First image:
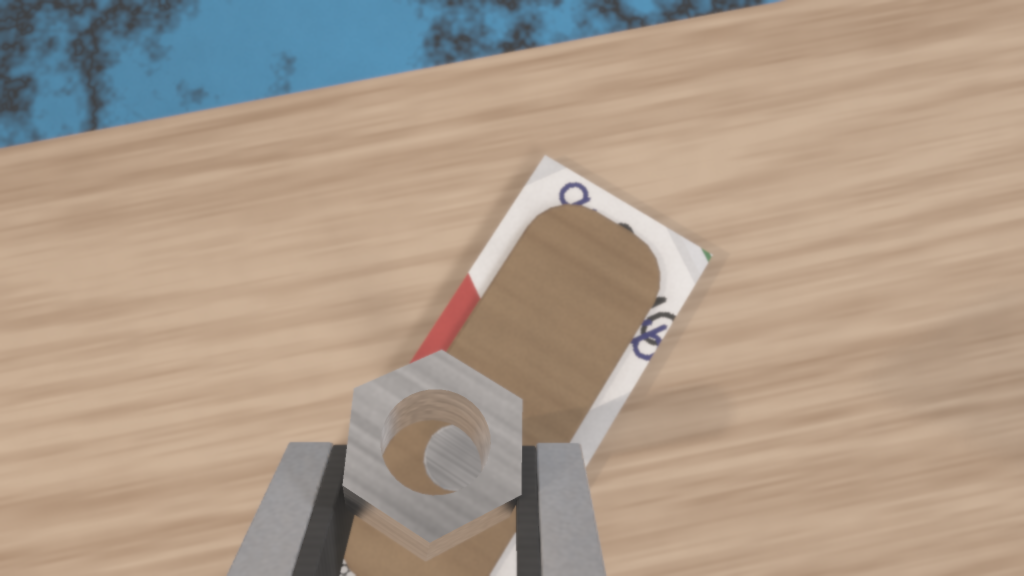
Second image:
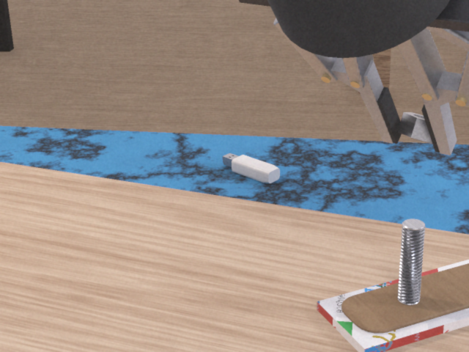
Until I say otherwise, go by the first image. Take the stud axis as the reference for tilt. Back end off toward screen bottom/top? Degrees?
Toward screen top, 18°
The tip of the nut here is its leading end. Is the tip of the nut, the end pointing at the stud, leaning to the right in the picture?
No
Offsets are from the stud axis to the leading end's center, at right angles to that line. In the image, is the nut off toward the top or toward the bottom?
Bottom
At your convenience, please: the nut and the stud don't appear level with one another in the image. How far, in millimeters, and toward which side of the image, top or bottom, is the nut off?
Toward the bottom, 0.7 mm
